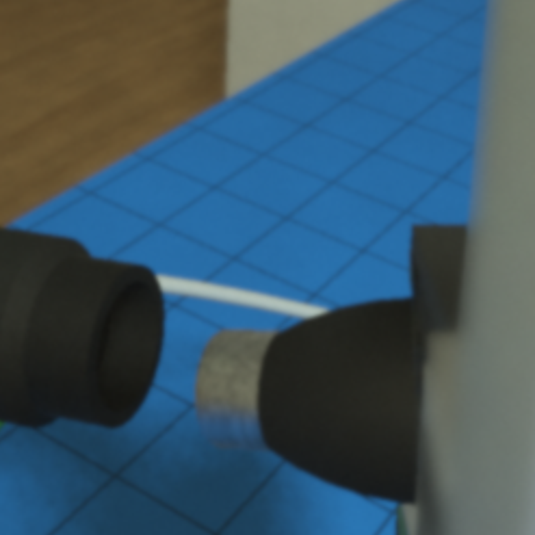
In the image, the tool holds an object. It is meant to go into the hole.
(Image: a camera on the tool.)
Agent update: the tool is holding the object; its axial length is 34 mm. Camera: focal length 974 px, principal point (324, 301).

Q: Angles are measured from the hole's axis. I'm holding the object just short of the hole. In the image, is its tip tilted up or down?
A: Down
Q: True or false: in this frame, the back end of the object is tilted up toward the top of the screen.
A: True
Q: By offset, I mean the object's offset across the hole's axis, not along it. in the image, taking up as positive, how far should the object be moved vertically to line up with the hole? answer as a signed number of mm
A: +2.2 mm
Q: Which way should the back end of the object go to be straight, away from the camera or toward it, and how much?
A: Away from the camera, 5 degrees.
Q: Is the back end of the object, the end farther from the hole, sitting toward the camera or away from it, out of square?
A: Toward the camera
